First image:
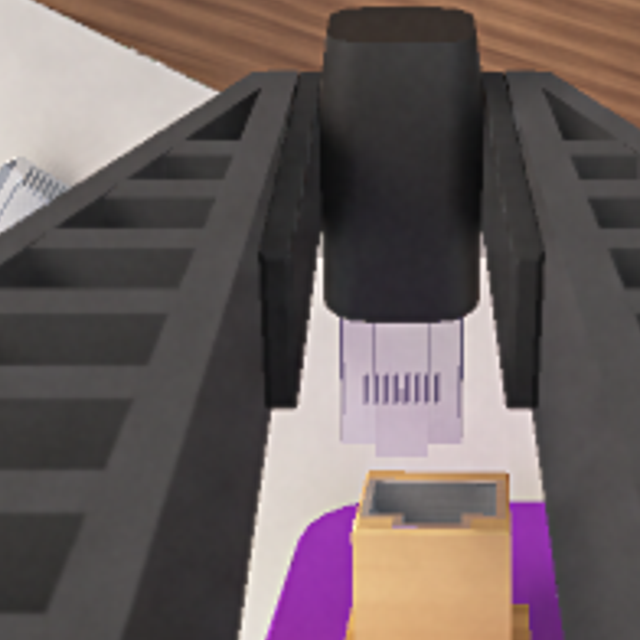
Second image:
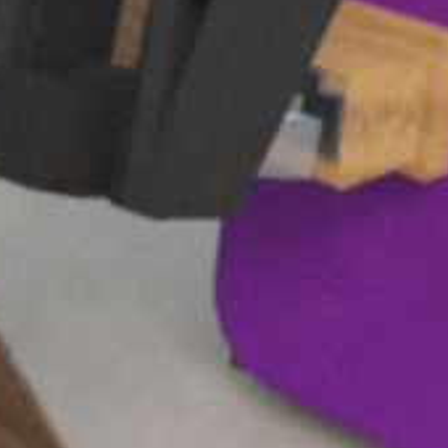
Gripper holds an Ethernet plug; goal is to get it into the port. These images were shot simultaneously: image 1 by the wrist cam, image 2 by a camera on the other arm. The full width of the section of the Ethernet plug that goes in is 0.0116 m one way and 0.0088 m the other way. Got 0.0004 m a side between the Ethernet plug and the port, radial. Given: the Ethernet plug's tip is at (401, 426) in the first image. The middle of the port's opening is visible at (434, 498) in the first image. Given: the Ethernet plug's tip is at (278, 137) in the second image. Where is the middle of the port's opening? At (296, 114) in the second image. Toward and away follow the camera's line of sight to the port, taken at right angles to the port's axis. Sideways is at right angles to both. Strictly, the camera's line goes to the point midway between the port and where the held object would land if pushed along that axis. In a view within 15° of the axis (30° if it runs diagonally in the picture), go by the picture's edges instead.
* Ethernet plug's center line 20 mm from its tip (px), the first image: (401, 244)
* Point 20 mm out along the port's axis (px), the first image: (431, 303)
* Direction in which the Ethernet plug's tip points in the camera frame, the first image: [0.00, 0.93, 0.37]
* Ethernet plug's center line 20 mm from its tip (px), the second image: (165, 132)
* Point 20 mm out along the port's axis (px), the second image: (186, 148)
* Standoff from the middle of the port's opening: 7.3 mm
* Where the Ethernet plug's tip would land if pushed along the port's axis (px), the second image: (316, 125)
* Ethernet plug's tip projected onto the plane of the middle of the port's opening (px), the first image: (402, 496)
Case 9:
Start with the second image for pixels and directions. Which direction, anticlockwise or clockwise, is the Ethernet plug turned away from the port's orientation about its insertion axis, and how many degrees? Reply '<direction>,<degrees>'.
anticlockwise,4
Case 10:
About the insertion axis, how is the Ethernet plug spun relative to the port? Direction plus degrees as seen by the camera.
CCW 4°
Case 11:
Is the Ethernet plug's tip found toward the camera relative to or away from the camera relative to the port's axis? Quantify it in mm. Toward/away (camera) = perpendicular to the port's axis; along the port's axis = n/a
Toward, 2.5 mm
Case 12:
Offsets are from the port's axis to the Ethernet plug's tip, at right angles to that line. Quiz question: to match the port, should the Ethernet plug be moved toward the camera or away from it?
Away from it
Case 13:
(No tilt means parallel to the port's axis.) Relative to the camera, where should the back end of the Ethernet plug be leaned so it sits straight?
Away from the camera
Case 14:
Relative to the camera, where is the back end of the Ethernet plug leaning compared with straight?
Toward the camera
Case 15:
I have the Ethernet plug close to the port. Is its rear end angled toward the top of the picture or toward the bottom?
Top
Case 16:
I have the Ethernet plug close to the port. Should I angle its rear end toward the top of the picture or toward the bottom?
Bottom
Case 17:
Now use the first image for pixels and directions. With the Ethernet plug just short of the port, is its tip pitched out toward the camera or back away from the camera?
Back away from the camera
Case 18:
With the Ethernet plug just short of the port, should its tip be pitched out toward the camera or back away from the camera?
Out toward the camera
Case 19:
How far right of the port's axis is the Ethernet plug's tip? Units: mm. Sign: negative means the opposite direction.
-3.1
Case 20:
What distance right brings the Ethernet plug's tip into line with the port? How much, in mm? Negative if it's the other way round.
+3.1
